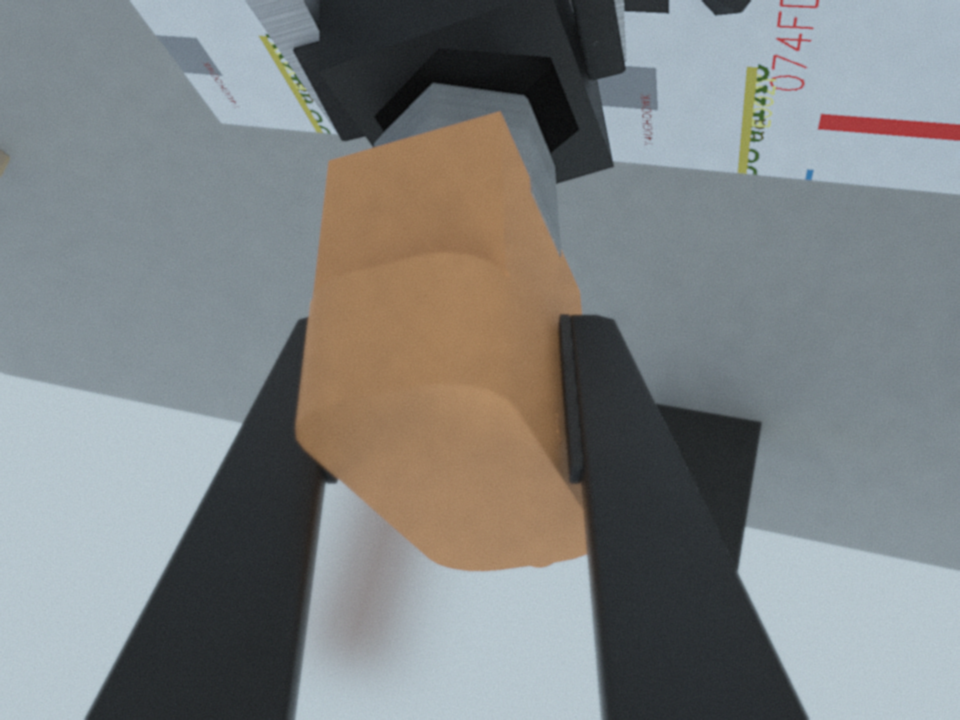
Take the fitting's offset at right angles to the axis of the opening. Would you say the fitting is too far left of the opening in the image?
Yes

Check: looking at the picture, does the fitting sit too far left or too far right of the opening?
Too far left

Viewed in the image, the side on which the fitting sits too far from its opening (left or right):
Left

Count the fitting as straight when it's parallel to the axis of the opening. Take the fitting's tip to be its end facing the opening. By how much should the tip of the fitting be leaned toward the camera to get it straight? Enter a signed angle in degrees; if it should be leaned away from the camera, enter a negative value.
5°

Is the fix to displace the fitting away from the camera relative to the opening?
No

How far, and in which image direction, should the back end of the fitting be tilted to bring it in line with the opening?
4° to the right

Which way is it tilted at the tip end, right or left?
right
